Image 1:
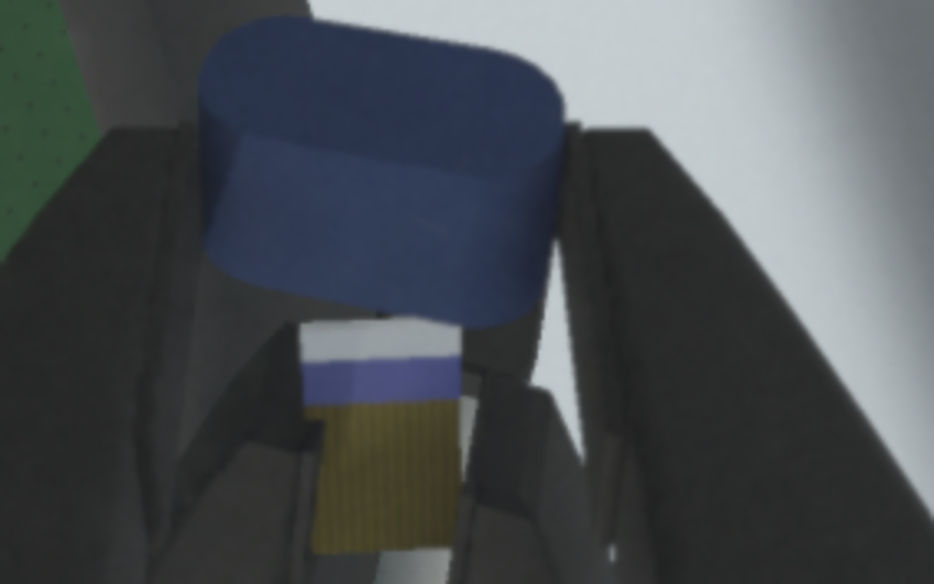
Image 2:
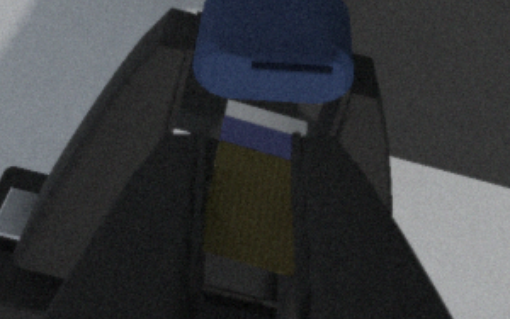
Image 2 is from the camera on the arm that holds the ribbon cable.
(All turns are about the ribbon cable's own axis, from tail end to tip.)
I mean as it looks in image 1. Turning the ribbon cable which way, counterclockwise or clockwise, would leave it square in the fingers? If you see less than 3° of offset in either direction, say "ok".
clockwise
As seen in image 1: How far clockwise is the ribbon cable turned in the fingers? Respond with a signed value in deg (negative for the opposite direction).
-14
